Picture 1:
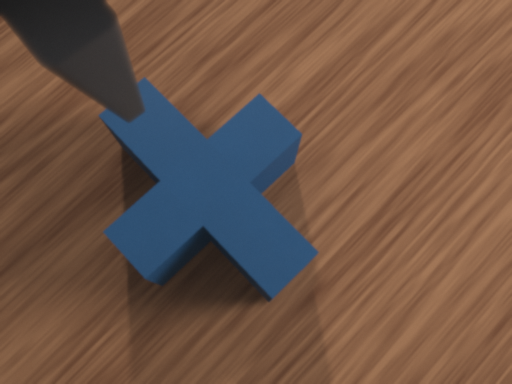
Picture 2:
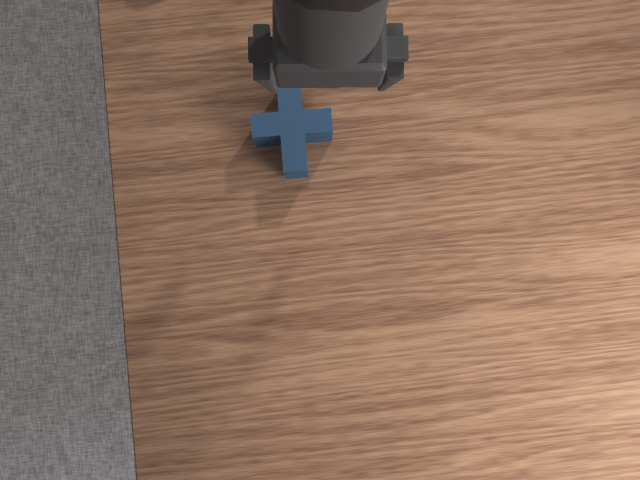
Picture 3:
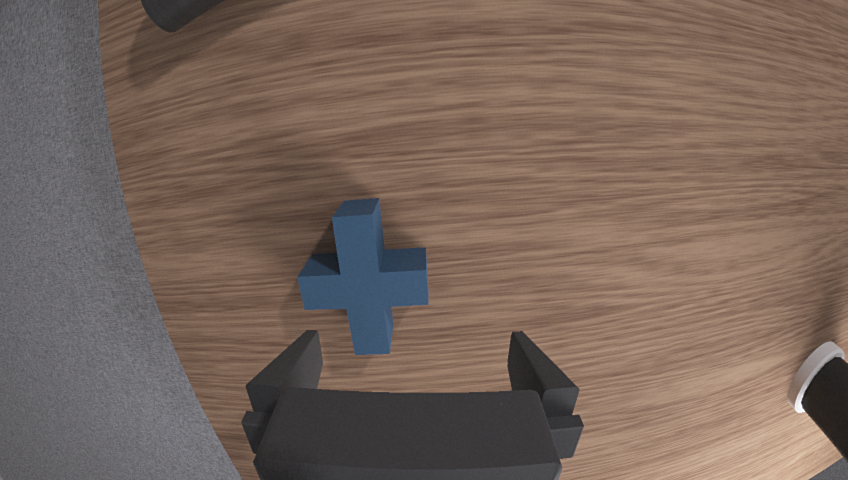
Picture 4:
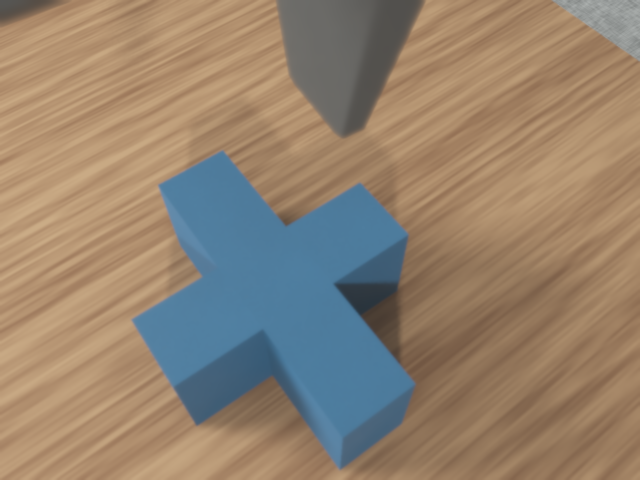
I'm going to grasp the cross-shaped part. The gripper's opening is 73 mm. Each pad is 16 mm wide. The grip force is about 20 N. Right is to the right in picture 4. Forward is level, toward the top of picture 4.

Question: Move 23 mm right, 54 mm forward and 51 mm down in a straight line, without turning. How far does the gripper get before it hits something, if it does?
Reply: All the way
